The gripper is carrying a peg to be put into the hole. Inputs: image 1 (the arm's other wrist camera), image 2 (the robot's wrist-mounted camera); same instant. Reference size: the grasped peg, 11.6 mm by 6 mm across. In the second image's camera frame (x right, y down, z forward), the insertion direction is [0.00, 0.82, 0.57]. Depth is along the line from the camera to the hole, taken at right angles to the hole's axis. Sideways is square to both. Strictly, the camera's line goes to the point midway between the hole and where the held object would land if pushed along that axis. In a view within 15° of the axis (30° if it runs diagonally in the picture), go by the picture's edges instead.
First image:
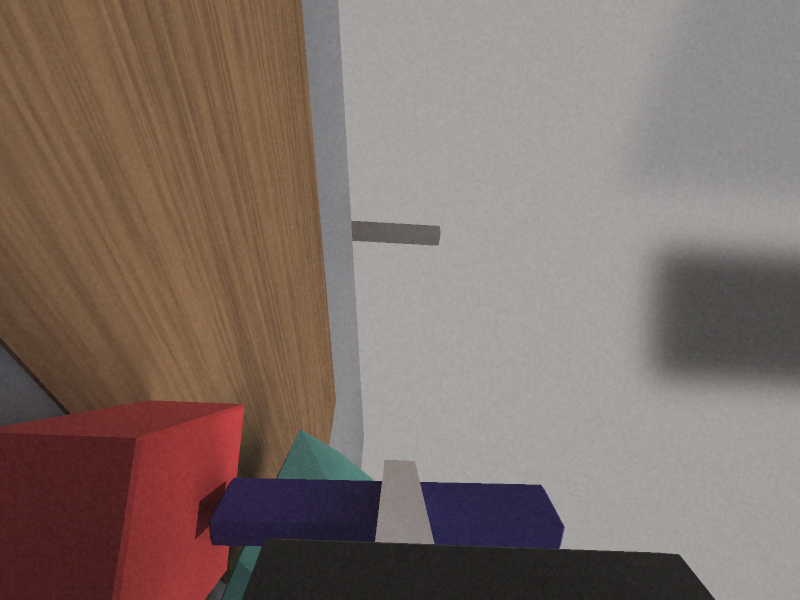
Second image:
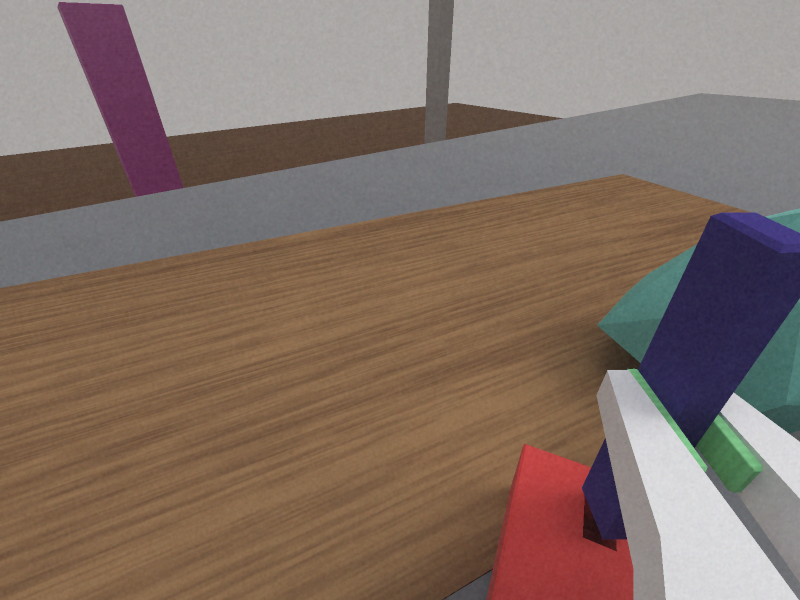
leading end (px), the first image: x=220, y=509
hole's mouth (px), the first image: x=211, y=507
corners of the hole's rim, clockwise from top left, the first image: x=199, y=501, x=226, y=480, x=222, y=513, x=194, y=540
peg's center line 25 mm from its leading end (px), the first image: x=340, y=511
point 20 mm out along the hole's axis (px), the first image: x=307, y=510
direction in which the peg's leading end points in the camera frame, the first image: [-1.00, -0.04, -0.04]
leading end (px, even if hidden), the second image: x=603, y=513
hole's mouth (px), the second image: x=599, y=517
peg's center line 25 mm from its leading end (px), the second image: x=641, y=448
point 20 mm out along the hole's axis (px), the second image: x=629, y=469
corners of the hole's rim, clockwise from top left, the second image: x=585, y=488, x=615, y=499, x=616, y=551, x=582, y=537
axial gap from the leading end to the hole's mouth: 2 mm
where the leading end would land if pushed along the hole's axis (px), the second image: x=601, y=517
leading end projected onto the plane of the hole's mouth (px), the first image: x=212, y=509

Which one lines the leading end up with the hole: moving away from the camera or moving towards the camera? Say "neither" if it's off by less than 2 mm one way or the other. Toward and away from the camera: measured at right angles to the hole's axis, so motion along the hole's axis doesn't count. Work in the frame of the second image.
neither

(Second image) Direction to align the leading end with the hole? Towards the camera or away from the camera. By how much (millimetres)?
0 mm

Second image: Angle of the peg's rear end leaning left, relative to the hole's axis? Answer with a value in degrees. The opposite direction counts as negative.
1

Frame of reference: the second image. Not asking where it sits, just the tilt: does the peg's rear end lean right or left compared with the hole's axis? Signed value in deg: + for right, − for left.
-1

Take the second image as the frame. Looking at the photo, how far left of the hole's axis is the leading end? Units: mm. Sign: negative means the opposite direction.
0

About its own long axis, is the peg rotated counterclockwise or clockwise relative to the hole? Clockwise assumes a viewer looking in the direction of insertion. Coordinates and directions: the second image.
counterclockwise

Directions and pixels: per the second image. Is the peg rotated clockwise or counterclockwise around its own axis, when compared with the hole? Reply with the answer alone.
counterclockwise
